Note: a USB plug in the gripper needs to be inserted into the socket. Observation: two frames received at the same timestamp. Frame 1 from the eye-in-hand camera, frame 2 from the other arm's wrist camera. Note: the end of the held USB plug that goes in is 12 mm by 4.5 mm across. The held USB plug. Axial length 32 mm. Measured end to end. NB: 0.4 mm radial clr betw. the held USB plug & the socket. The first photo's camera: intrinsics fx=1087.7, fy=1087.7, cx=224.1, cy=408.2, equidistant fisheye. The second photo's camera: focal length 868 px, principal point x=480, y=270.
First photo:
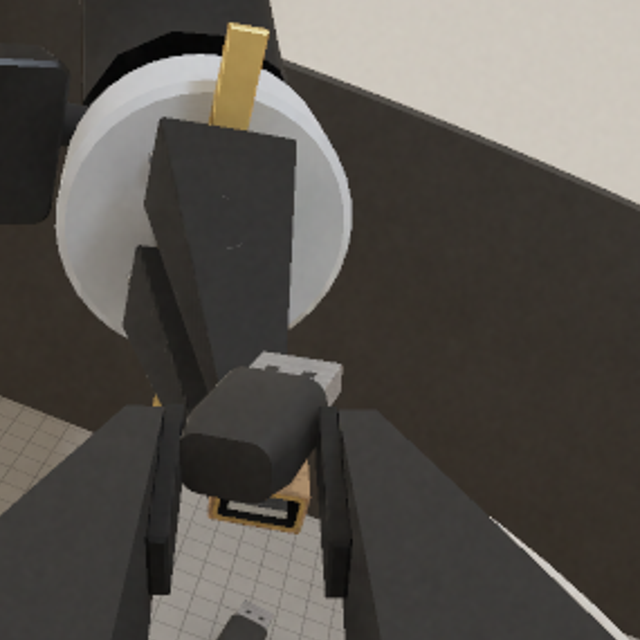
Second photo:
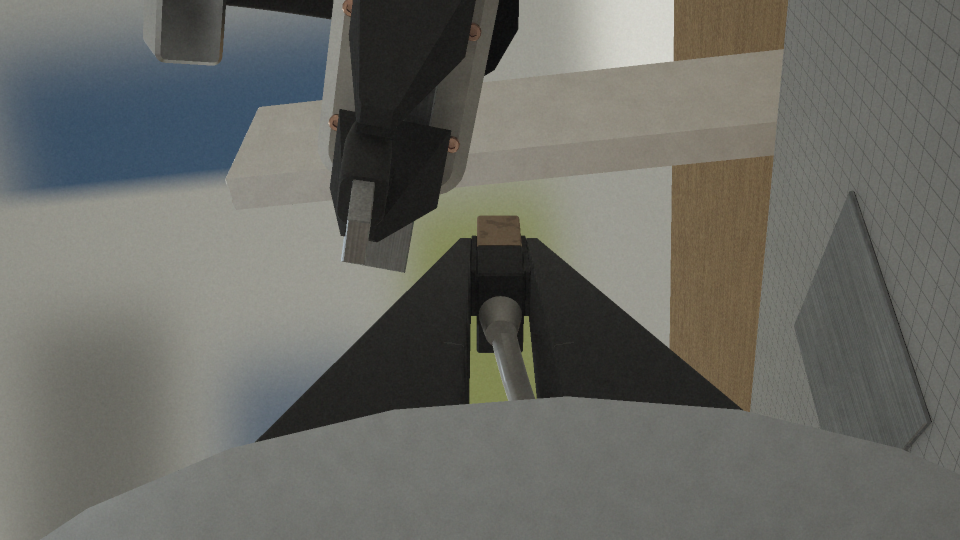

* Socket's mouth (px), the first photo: x=258, y=508
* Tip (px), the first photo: x=301, y=371
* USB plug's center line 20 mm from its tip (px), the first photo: x=256, y=428
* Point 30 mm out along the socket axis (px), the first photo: x=258, y=632
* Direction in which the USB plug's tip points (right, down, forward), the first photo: [0.35, -0.39, 0.85]
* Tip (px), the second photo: x=356, y=243
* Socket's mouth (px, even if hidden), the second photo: x=497, y=251
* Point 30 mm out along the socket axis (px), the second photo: x=495, y=192
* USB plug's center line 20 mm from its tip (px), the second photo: x=364, y=176
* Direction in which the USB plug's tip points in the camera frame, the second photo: [0.01, 0.73, -0.68]
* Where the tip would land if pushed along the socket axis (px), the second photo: x=353, y=253
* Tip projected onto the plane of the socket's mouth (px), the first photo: x=300, y=357

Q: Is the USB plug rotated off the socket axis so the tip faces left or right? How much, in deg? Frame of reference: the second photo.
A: Right, 3°

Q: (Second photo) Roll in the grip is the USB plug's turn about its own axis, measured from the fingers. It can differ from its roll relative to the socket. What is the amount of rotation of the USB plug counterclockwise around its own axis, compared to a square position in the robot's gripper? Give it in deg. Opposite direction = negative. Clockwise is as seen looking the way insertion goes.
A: -1

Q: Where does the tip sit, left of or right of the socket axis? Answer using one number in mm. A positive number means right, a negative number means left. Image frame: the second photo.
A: -27.3

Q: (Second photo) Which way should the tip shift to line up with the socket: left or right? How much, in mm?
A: Right, 27.3 mm

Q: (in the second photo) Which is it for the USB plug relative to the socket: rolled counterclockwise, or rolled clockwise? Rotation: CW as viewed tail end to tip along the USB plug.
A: Counterclockwise

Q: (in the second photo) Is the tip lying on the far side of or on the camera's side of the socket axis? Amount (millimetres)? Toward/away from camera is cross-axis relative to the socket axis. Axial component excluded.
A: Far side, 4.3 mm

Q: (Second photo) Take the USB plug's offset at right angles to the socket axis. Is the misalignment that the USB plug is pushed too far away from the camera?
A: Yes

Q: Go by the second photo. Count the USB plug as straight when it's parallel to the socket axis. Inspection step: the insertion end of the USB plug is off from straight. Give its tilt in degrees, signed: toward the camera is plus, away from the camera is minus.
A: -19°
